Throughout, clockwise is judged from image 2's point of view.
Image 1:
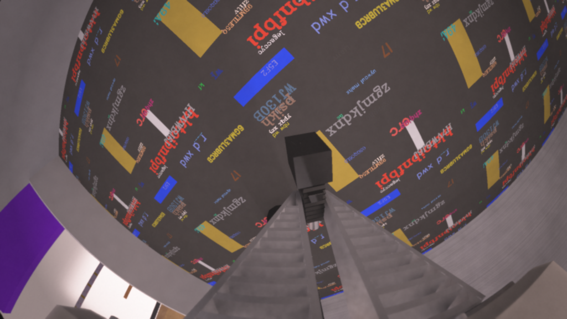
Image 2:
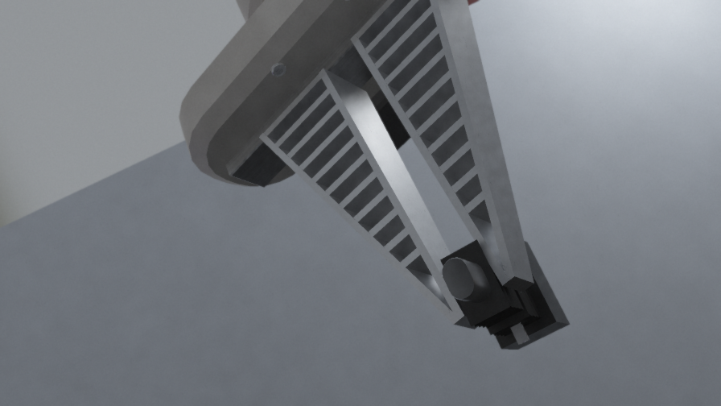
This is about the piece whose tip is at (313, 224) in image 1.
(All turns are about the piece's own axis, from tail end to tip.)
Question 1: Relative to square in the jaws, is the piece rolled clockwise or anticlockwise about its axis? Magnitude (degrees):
8 degrees clockwise

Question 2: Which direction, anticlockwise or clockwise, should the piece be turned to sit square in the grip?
anticlockwise
